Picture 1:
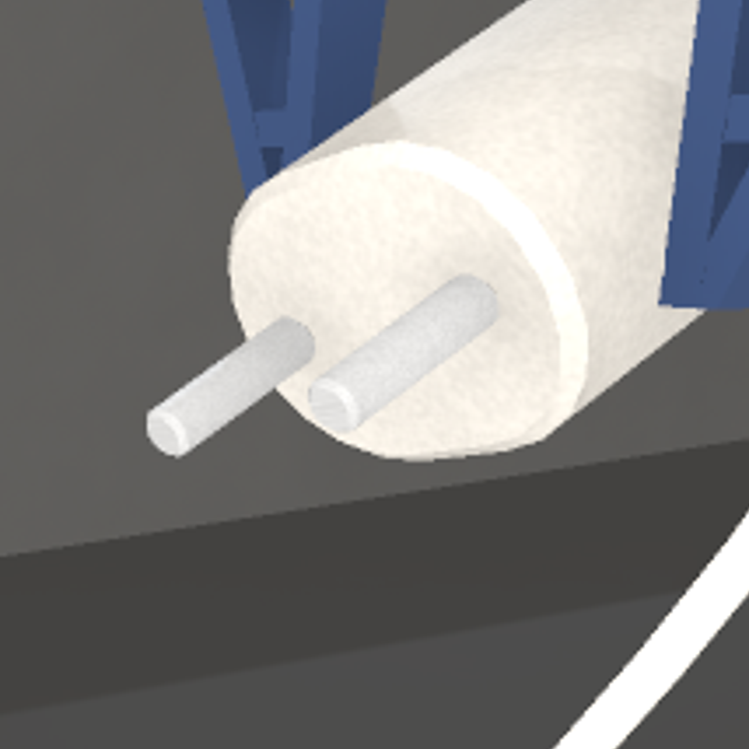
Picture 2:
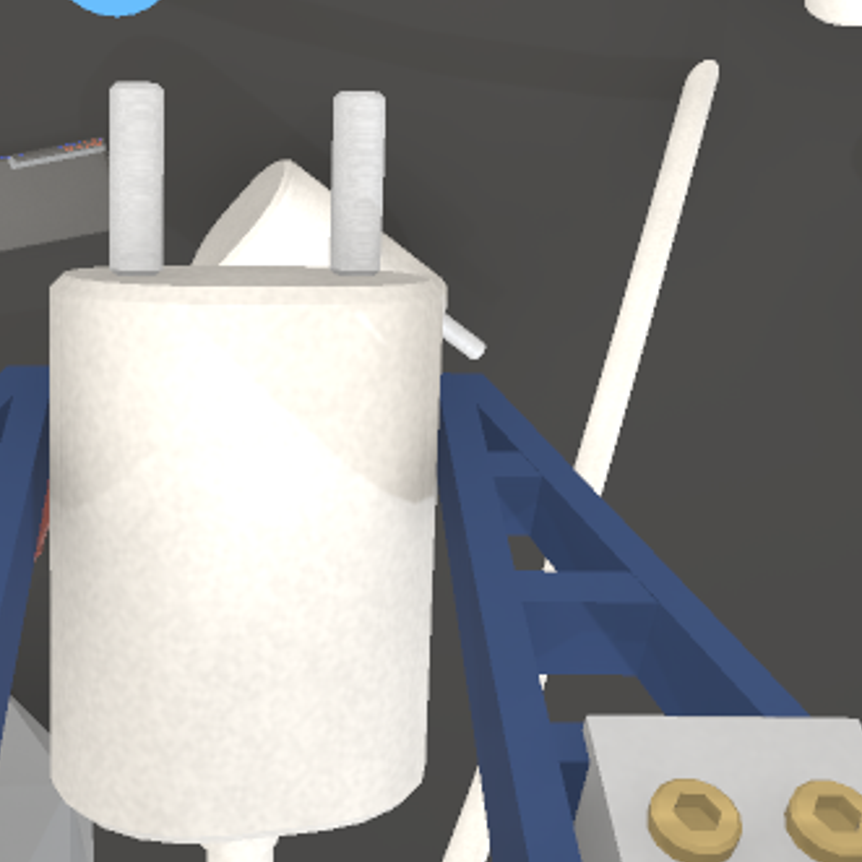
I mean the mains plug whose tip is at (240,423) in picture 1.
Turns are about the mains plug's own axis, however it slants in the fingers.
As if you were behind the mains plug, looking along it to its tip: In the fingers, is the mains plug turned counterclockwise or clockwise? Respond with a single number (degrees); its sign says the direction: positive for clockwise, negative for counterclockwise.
15
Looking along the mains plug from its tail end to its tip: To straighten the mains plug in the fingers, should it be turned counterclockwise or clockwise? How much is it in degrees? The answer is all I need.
15° counterclockwise
